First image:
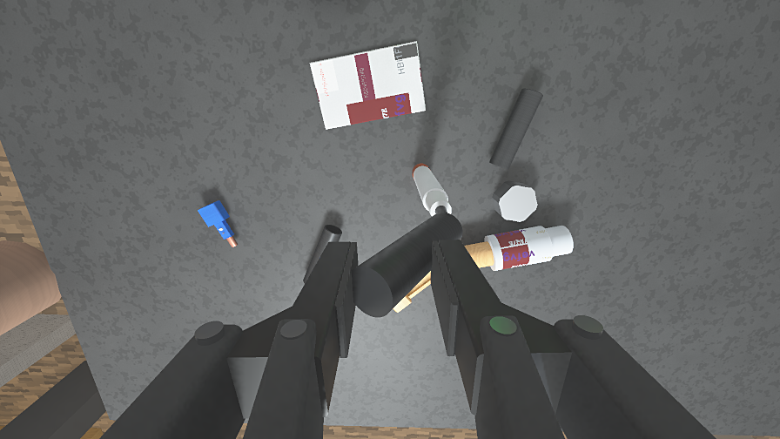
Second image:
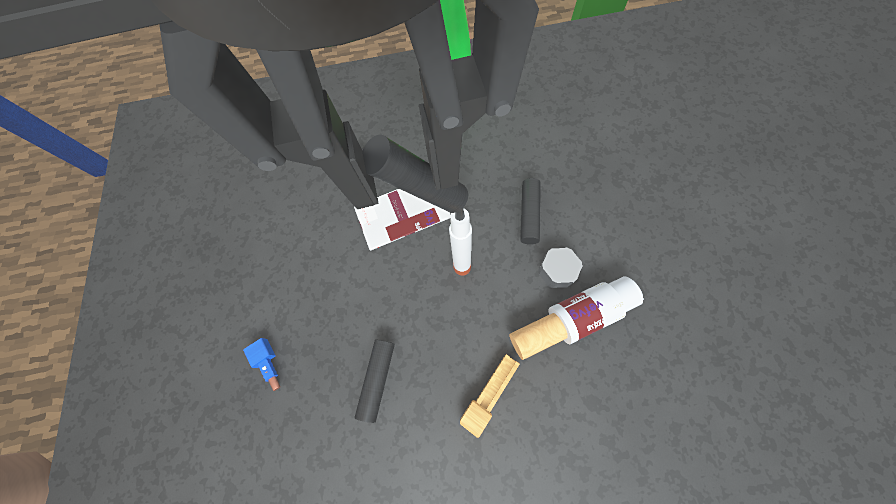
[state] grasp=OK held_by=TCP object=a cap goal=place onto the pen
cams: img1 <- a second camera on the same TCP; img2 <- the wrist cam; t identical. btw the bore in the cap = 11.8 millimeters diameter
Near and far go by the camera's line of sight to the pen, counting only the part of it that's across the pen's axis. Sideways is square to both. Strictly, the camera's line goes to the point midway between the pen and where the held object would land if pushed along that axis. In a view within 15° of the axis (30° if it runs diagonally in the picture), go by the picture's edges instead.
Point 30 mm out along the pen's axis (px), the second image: [457, 173]
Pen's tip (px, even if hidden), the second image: [459, 206]
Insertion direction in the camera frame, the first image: [0.00, -0.34, 0.94]
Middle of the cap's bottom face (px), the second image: [455, 198]
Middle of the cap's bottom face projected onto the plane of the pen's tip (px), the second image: [456, 208]
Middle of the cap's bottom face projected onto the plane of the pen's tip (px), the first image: [440, 220]
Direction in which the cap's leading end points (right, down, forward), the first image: [0.53, -0.29, 0.80]
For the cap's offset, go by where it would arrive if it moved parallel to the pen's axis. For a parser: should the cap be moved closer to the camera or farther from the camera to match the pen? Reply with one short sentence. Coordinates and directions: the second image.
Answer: It should be moved farther from the camera.
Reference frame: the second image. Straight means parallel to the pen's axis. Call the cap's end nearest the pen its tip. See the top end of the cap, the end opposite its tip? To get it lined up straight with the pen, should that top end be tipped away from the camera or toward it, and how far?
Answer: Away from the camera, 6 degrees.
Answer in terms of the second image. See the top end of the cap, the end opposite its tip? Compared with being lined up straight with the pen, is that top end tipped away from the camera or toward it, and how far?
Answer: Toward the camera, 6 degrees.
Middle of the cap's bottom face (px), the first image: [445, 229]
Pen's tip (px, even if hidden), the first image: [445, 219]
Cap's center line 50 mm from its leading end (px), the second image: [378, 156]
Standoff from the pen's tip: 10.8 mm
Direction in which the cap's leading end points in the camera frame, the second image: [0.56, 0.17, 0.81]
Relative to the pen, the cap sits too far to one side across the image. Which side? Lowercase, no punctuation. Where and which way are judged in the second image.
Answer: left
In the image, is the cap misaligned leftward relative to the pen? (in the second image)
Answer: Yes
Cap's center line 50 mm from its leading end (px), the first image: [373, 288]
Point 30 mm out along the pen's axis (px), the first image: [460, 249]
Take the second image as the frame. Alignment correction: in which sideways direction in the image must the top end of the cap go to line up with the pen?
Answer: Right
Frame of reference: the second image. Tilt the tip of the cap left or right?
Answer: Left
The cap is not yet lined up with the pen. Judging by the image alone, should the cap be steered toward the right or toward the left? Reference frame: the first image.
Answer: Toward the right
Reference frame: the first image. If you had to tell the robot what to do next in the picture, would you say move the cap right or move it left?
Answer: I'd say move it right.
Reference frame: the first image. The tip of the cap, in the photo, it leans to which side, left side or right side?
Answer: right
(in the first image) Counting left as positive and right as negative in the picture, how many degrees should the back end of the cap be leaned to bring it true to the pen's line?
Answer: -28°
